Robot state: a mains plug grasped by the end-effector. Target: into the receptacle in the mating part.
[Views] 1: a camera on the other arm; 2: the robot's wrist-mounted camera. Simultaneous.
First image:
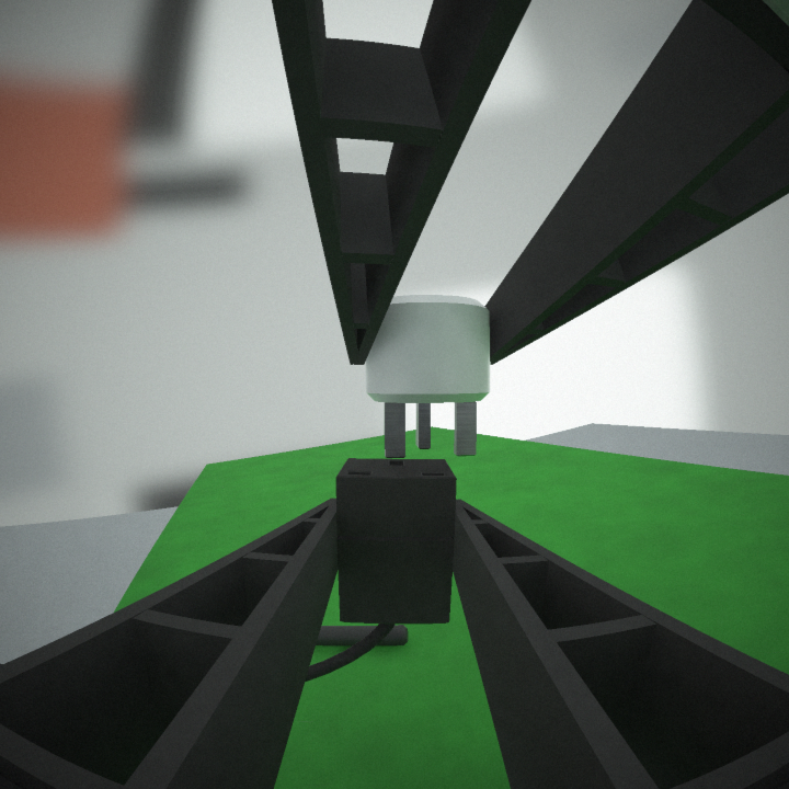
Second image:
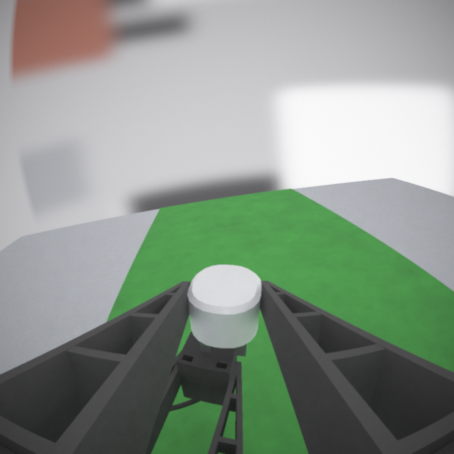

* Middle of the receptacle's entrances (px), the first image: (396,466)
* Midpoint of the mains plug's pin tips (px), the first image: (426,451)
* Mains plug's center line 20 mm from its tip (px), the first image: (426,391)
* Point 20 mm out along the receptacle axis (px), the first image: (397,403)
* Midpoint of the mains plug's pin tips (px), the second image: (225,341)
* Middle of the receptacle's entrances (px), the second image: (208,350)
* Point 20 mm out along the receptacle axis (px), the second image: (207,330)
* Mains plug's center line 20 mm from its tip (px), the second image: (225,320)
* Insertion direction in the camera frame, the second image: [-0.02, 0.93, 0.37]
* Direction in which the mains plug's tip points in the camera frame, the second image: [0.00, 0.93, 0.37]
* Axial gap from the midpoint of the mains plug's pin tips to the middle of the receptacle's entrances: 3.8 mm
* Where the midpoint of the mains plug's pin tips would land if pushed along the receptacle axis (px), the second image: (225,345)
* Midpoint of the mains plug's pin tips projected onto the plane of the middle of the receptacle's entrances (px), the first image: (425,462)
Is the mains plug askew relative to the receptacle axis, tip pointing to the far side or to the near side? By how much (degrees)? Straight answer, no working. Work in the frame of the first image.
0°
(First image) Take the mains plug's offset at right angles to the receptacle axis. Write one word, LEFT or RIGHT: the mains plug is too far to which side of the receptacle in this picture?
RIGHT
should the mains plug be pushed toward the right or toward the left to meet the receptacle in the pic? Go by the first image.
toward the left
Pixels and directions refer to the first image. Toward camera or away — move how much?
7.9 mm toward the camera.
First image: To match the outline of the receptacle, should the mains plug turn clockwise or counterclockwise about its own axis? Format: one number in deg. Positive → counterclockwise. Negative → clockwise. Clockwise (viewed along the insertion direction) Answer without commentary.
-4
